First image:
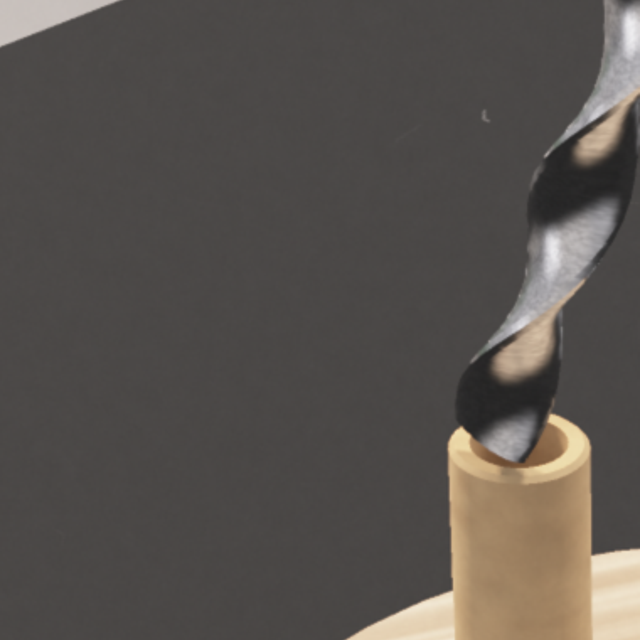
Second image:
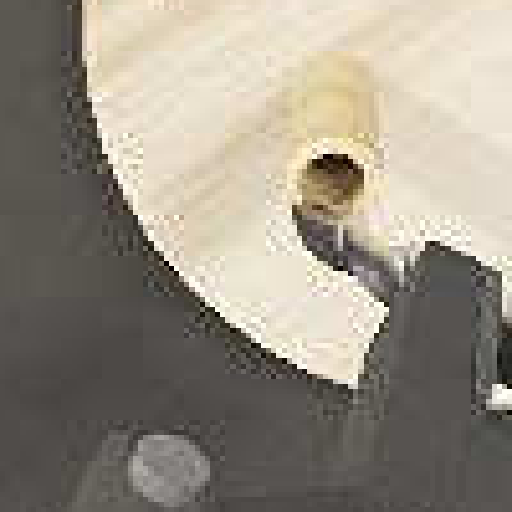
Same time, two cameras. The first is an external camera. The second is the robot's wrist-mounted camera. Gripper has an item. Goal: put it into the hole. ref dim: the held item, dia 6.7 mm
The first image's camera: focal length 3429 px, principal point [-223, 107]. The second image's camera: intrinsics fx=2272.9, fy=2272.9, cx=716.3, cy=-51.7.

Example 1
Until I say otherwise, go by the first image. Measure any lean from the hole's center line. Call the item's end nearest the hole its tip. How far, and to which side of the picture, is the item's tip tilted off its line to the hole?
19° to the left
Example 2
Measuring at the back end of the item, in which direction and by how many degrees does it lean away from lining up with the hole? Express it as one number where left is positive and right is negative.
-19°
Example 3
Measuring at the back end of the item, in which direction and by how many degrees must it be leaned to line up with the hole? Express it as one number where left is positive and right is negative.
+19°
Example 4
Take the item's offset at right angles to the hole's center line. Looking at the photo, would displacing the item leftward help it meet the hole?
No
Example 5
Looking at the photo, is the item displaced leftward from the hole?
Yes
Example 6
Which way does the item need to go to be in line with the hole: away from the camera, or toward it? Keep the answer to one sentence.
It needs to go away from the camera.
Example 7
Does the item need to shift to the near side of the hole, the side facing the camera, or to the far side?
far
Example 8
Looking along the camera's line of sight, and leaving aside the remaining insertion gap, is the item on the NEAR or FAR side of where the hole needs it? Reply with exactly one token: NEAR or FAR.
NEAR
